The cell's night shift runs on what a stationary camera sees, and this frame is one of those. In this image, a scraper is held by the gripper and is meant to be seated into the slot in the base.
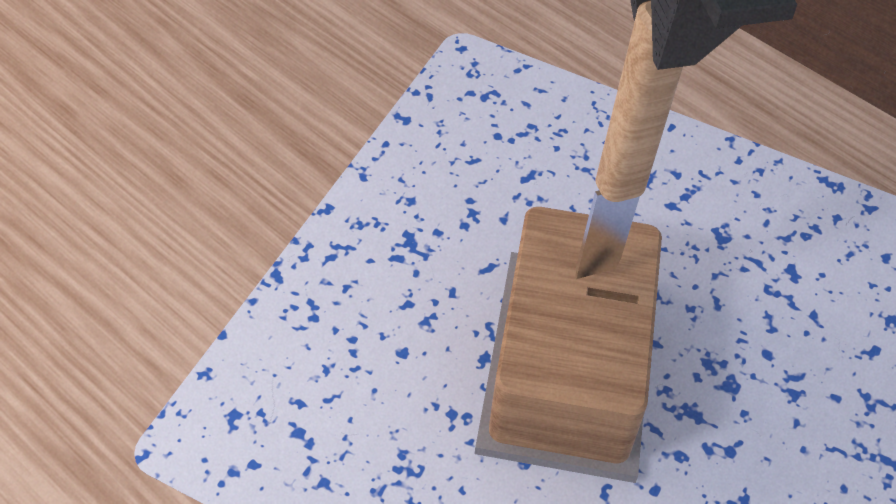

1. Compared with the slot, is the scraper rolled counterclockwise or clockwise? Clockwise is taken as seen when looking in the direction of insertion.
counterclockwise

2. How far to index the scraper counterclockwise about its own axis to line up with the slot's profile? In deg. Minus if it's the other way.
-30

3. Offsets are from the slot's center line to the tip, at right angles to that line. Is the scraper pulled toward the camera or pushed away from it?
pushed

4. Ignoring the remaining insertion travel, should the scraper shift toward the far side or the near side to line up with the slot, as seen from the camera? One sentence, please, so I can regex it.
It should shift toward the near side.

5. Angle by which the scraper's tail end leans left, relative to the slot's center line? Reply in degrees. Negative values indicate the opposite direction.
-1

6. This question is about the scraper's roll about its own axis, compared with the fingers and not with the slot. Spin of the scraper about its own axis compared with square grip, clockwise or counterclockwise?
counterclockwise

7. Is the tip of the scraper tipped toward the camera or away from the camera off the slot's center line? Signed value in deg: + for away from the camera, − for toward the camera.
2

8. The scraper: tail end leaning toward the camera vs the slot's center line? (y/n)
yes

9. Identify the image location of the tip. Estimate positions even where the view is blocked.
(595, 272)

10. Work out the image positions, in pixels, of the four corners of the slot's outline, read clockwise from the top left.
(588, 286), (638, 295), (638, 303), (587, 294)

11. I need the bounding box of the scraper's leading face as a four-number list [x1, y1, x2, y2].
[575, 266, 615, 279]

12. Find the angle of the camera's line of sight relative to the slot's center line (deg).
36

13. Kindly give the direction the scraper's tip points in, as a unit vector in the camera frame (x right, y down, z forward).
[-0.05, 0.58, 0.82]

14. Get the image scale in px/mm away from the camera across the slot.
1.9

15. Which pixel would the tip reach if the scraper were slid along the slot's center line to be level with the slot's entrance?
(593, 281)

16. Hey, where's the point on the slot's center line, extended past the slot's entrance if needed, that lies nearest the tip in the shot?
(615, 285)

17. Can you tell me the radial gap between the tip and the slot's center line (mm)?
10.0
